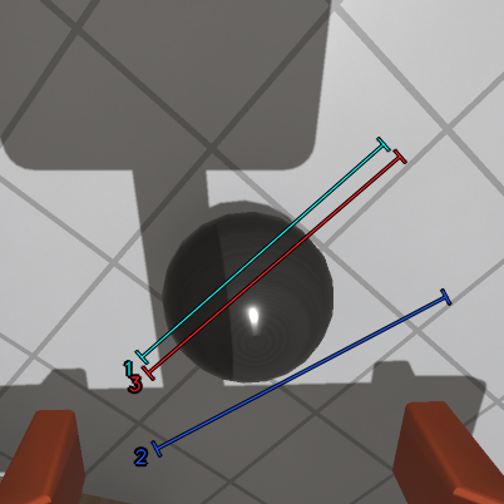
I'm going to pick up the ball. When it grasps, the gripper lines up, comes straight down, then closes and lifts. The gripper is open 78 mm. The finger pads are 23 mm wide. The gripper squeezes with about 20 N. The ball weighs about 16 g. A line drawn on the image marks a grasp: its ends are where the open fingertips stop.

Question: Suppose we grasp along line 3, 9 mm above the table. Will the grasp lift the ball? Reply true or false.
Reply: true
